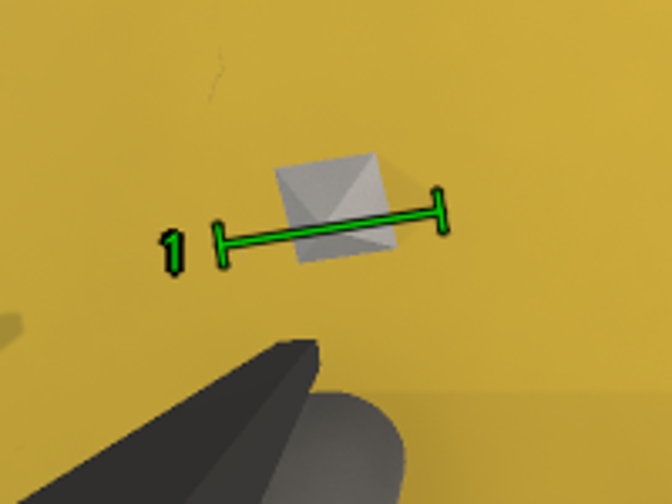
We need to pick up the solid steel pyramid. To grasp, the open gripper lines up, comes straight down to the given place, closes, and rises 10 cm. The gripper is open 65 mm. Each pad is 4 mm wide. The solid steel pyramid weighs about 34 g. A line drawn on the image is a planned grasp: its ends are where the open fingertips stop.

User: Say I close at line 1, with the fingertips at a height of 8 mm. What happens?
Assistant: It slips out of the fingers as they lift.
